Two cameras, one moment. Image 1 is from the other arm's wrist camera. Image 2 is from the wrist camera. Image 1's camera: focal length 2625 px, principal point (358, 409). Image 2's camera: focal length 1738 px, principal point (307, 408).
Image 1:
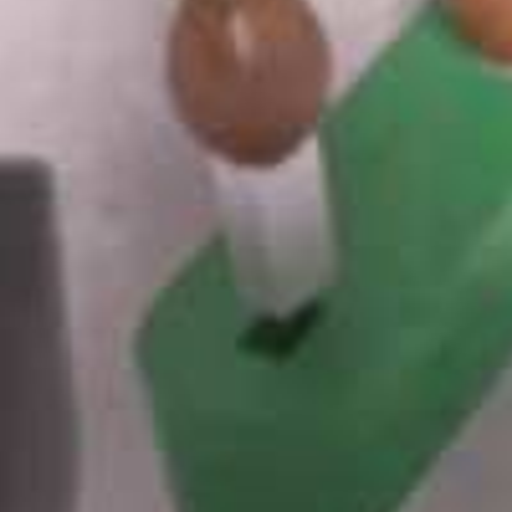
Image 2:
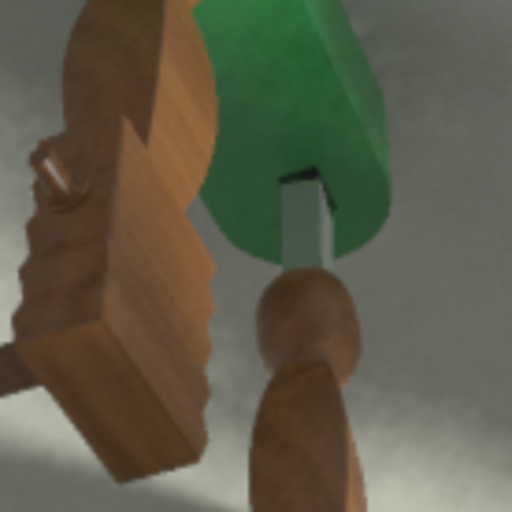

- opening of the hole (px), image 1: (282, 326)
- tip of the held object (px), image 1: (289, 287)
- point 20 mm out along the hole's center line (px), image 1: (236, 87)
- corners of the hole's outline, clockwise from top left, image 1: (280, 292), (331, 306), (284, 362), (232, 346)
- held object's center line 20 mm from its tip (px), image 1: (243, 43)
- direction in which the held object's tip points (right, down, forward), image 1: [0.13, 0.73, 0.67]
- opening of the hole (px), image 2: (307, 193)
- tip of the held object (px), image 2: (307, 202)
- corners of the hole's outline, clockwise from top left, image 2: (276, 177), (316, 165), (338, 209), (299, 220)
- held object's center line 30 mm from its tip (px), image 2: (309, 431)
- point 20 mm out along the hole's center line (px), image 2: (309, 336)
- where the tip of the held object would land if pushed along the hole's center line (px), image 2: (307, 184)
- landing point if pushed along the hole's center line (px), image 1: (295, 317)
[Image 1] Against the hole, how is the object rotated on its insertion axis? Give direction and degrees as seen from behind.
Clockwise 10°
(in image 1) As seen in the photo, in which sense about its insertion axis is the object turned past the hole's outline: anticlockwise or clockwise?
clockwise
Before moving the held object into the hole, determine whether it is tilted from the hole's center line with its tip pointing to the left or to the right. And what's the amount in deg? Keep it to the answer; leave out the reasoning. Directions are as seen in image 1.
0°
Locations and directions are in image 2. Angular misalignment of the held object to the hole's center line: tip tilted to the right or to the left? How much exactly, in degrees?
0°
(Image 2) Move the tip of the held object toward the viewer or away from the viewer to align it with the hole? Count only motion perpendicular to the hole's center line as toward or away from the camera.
away
